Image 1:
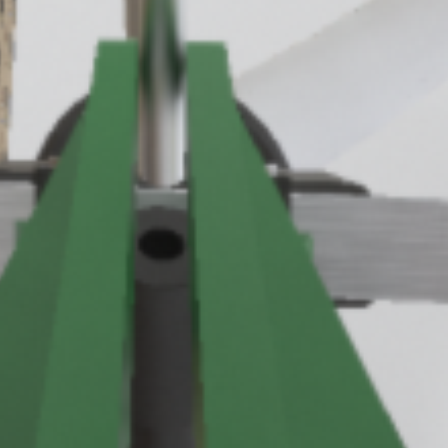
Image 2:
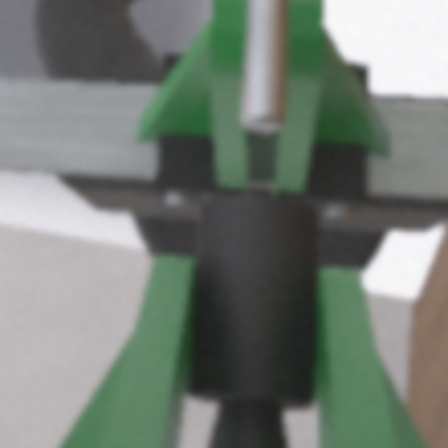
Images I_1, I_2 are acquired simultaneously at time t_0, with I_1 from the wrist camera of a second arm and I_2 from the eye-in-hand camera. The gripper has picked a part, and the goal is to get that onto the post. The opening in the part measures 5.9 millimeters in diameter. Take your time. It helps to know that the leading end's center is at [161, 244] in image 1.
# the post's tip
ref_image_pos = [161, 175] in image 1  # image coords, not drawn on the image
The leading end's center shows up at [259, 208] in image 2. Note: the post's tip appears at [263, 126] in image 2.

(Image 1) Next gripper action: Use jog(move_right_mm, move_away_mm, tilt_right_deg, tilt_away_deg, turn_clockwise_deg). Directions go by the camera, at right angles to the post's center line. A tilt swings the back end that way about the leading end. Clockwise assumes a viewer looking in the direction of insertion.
jog(0.0, 0.0, 0, 0, 0)
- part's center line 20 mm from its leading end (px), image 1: [161, 370]
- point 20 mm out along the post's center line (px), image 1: [161, 306]
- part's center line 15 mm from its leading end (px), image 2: [253, 337]
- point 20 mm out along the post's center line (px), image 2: [255, 290]
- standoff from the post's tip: 10.3 mm
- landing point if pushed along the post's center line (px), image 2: [263, 126]
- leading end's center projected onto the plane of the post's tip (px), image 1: [161, 175]
